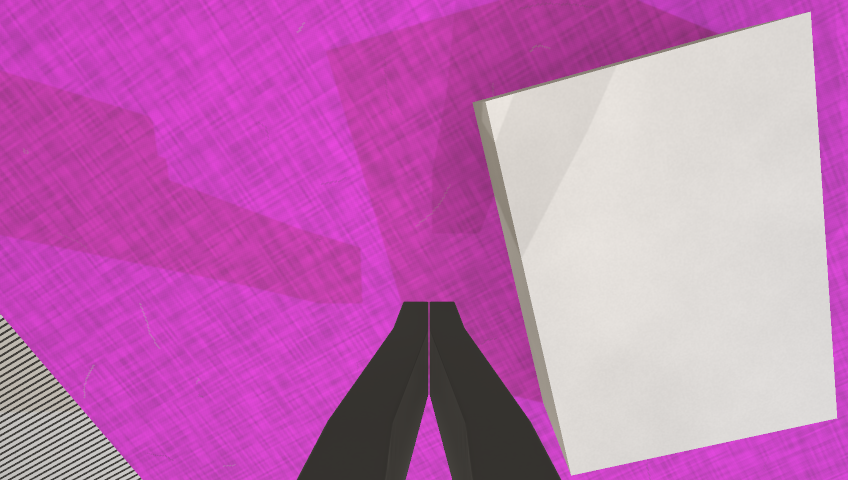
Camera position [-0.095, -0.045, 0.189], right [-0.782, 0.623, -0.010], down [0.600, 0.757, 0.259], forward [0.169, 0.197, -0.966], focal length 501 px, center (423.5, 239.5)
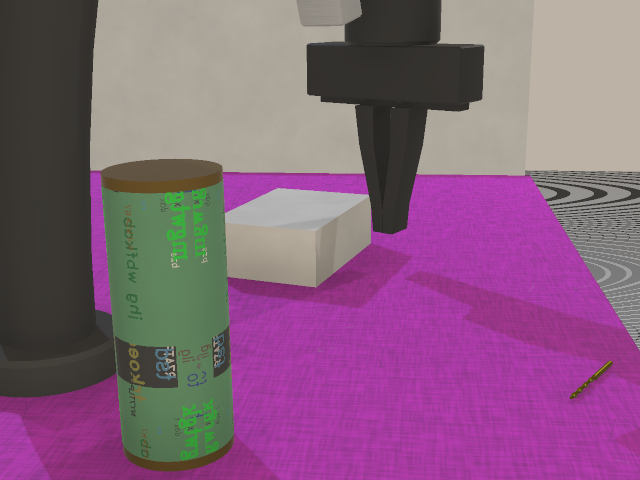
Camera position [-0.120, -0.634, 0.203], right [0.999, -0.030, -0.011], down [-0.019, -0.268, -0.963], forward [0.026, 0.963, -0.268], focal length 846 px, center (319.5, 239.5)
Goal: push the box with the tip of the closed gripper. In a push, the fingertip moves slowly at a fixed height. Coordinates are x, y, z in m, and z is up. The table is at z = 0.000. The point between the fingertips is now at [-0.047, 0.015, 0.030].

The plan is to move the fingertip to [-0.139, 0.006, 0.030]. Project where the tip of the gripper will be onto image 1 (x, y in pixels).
[641, 142]

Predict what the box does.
It slides, and turns clockwise by about 40° (seen from above).

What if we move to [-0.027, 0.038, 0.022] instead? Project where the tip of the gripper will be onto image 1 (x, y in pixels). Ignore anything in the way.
[425, 396]

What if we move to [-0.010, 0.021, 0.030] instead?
[357, 402]

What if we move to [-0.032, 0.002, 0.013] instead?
[375, 310]

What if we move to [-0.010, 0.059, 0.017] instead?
[425, 451]

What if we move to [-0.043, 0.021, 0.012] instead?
[431, 329]
